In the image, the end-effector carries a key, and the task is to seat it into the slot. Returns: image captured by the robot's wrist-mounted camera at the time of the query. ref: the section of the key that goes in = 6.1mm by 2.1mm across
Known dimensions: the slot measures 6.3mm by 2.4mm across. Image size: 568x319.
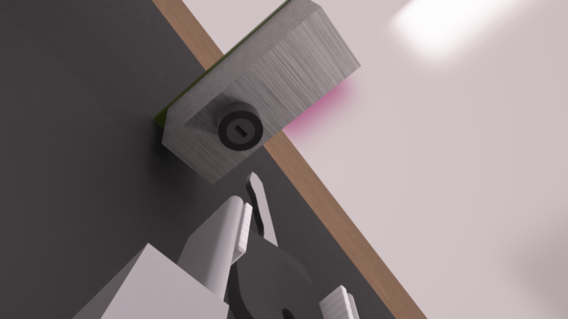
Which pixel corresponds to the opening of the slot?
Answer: (240, 131)
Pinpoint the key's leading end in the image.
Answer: (252, 175)
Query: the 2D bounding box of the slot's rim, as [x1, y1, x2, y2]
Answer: [233, 124, 247, 137]
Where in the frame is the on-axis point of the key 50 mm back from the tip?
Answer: (279, 300)
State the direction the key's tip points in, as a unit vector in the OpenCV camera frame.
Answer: [-0.19, -0.51, 0.84]
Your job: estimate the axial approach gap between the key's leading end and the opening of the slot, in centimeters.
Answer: 4.00 cm
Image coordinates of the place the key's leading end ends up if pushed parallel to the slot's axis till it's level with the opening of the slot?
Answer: (241, 123)
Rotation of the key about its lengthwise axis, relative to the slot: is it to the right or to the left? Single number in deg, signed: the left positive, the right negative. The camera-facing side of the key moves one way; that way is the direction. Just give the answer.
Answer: 6
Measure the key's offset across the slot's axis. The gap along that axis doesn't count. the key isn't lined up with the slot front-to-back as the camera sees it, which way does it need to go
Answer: back, away from the camera
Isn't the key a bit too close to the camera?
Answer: Yes
